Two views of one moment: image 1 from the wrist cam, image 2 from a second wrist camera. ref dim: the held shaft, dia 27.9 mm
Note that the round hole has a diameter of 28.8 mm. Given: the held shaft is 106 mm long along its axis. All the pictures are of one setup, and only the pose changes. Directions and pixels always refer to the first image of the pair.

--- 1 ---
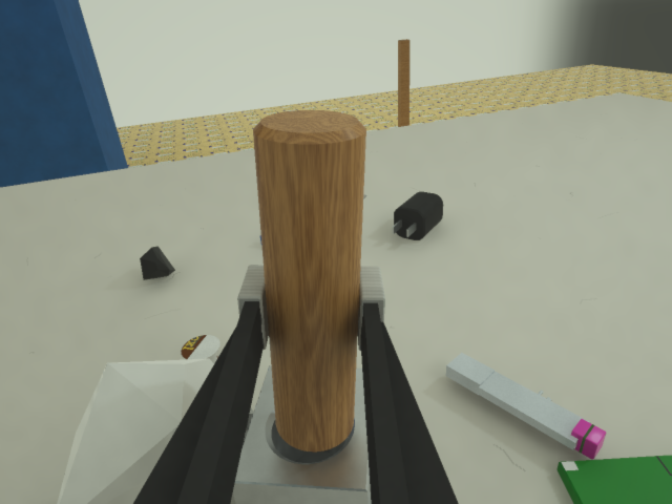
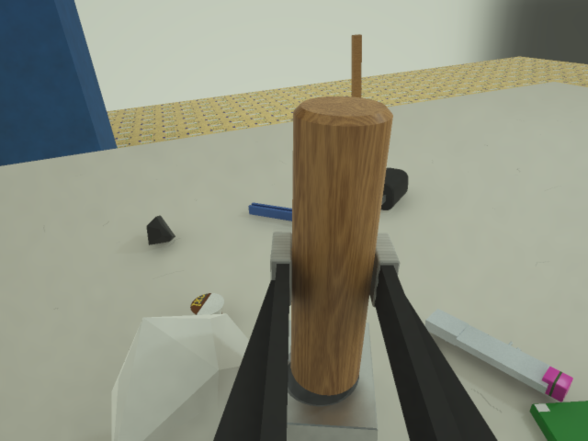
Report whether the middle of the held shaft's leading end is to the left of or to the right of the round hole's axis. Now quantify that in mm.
right, 2 mm

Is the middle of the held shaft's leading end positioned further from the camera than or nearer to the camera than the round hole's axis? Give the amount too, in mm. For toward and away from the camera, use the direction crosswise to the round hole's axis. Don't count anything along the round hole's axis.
nearer, 2 mm
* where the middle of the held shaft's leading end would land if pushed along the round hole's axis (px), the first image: (315, 427)

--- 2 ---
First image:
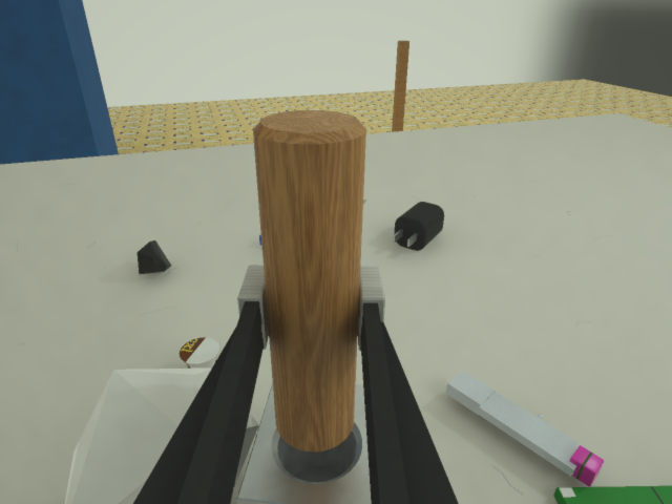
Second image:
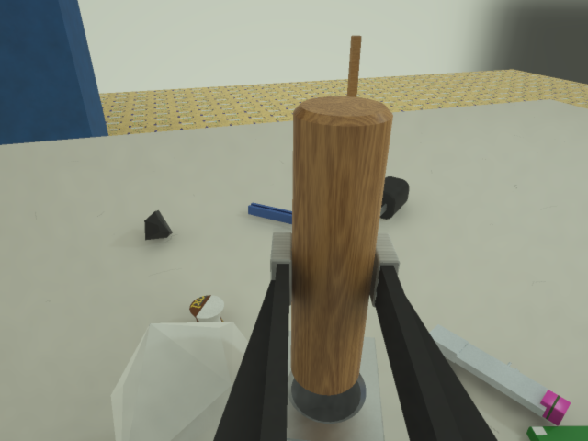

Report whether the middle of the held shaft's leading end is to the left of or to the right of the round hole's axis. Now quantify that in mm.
left, 1 mm

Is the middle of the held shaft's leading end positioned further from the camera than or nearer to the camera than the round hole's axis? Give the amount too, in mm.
further, 2 mm
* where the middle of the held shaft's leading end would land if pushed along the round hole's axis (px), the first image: (315, 435)

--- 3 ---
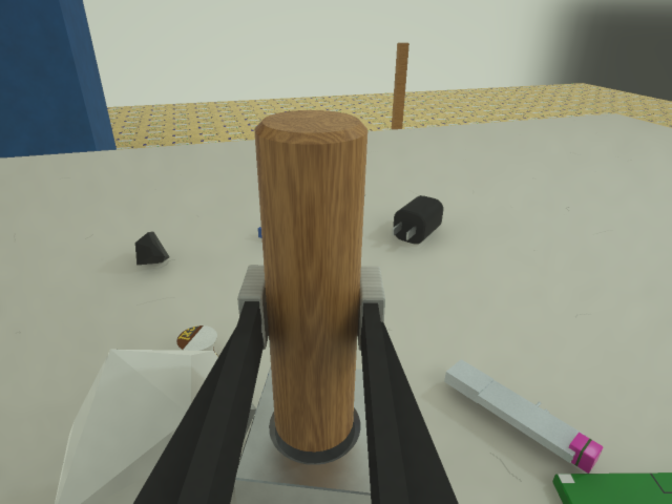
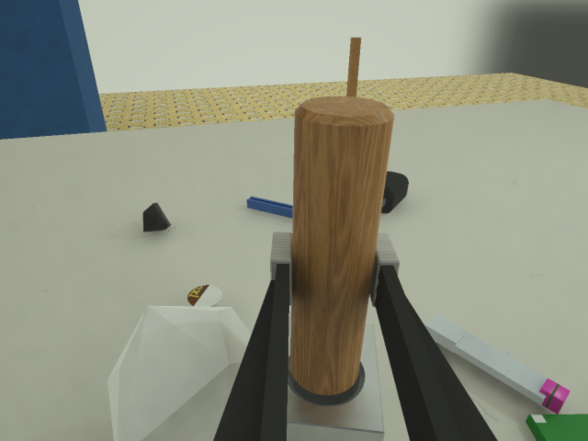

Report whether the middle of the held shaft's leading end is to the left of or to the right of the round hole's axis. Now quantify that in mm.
0 mm

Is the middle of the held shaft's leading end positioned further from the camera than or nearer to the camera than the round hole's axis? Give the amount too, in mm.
0 mm
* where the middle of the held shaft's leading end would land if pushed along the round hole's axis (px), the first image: (314, 423)
